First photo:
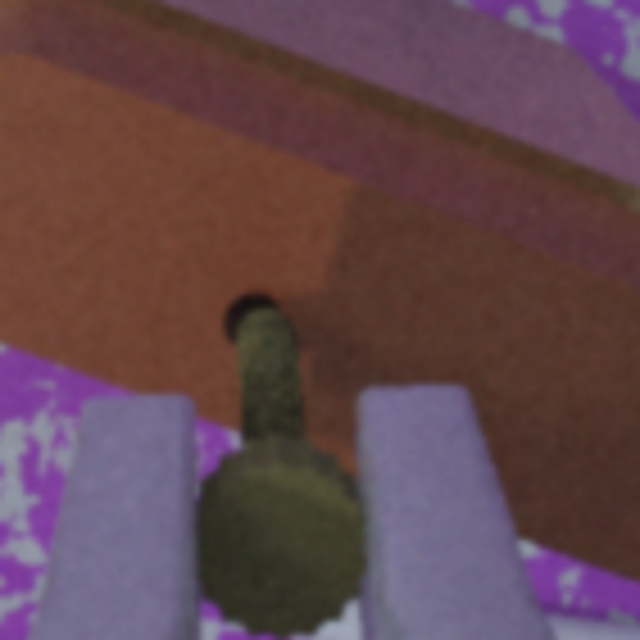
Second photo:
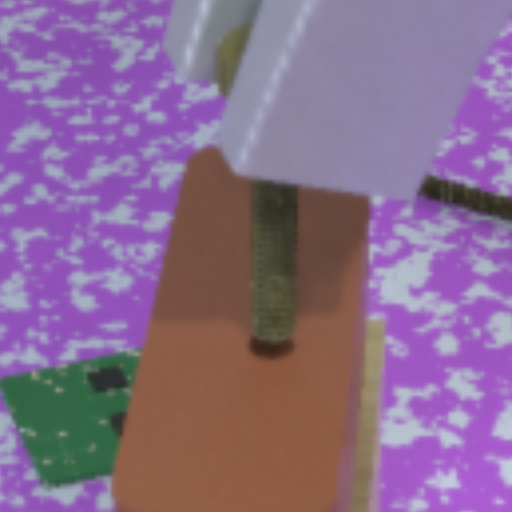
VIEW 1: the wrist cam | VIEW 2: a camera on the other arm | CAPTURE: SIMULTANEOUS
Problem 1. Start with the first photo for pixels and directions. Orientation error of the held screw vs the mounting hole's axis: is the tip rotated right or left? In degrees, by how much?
2 degrees right
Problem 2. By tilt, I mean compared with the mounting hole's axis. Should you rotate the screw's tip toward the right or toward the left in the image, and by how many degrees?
Toward the left, 2°
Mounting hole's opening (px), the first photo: (254, 323)
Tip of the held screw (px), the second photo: (273, 329)
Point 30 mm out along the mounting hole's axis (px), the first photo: (277, 498)
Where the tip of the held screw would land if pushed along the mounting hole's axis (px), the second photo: (273, 339)
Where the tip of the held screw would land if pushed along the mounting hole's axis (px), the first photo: (266, 329)
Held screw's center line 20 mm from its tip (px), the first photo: (274, 447)
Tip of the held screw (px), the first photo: (267, 336)
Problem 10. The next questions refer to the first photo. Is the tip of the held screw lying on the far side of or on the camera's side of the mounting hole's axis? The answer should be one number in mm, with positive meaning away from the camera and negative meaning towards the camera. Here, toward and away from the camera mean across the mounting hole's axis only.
0.7
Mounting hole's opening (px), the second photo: (271, 345)
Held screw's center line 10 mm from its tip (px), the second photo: (274, 255)
